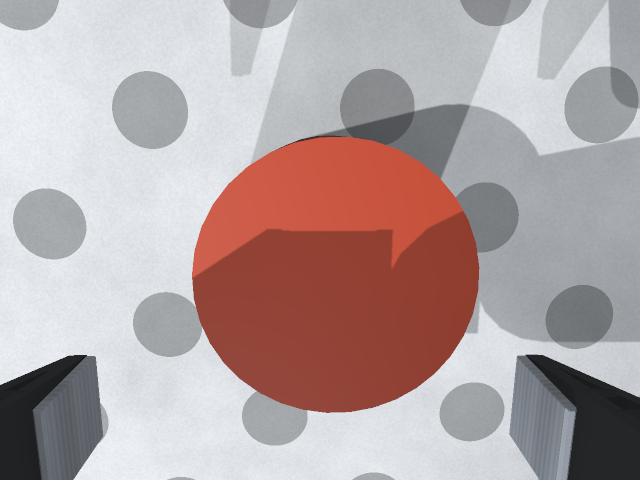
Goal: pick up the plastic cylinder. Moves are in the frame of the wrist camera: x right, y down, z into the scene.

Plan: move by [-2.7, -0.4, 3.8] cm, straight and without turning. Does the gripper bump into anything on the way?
Yes

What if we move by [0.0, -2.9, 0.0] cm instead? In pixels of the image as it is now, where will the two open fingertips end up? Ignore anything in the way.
[100, 246] and [512, 248]

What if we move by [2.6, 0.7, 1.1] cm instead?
[241, 412] and [610, 411]

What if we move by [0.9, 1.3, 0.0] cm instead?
[147, 466] and [557, 463]

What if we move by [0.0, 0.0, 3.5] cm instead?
[159, 353] and [460, 353]

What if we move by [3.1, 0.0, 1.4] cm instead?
[267, 376] and [624, 375]
